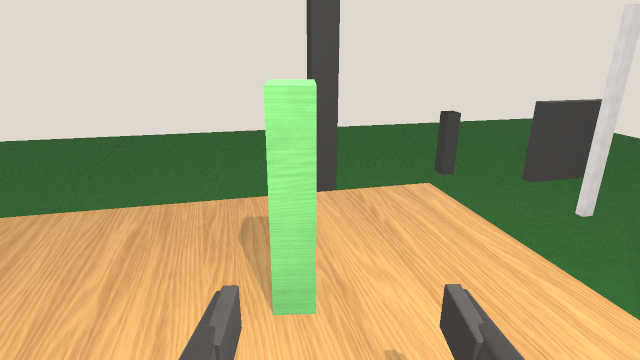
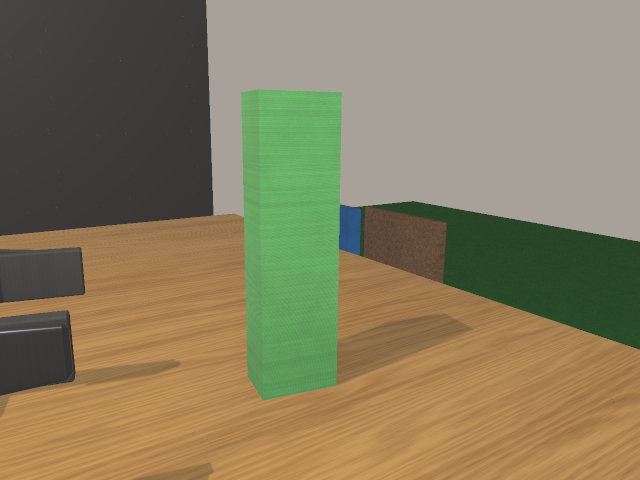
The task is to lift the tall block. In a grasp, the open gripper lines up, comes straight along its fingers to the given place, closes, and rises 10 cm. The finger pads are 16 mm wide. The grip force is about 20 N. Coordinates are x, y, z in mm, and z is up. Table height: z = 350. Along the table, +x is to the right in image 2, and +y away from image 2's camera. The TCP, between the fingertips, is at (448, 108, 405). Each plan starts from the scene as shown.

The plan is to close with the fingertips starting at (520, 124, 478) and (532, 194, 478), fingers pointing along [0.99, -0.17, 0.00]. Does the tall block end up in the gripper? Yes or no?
Yes

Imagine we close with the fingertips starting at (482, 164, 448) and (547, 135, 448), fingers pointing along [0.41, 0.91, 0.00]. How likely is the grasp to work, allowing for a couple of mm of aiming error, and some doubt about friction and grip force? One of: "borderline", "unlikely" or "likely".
unlikely

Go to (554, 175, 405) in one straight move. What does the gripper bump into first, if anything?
Nothing

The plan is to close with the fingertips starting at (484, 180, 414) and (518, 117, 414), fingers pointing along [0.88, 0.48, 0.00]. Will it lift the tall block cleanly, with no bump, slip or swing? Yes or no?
No

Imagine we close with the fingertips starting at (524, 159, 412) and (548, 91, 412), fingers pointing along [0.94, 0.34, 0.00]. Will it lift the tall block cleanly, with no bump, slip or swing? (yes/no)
no

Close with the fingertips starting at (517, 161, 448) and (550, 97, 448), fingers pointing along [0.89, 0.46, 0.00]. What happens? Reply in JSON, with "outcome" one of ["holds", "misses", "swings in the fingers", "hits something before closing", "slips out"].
{"outcome": "hits something before closing"}

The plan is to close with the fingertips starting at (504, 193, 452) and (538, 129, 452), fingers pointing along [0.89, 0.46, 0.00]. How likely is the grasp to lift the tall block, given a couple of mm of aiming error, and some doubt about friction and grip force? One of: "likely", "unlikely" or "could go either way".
likely

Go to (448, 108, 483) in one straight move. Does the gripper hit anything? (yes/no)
no
